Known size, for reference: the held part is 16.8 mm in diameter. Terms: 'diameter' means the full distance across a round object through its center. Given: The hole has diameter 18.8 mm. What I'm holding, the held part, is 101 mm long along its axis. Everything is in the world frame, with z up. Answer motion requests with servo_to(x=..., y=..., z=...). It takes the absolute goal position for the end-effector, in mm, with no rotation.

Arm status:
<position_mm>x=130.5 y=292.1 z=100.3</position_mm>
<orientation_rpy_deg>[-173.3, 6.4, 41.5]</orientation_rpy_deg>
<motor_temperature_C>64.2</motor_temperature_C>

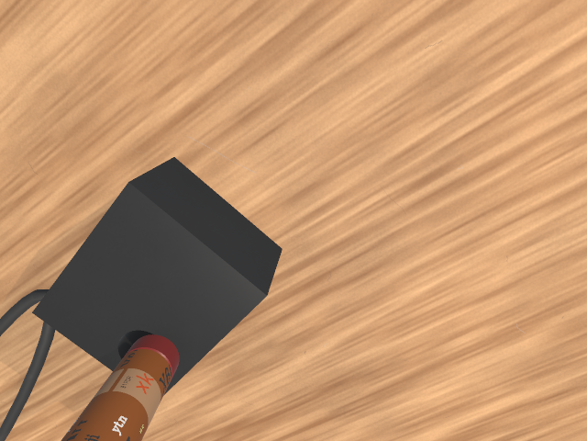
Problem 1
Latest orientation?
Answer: [-173.3, 6.4, 41.5]

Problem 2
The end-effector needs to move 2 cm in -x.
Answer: servo_to(x=110.5, y=292.1, z=100.3)
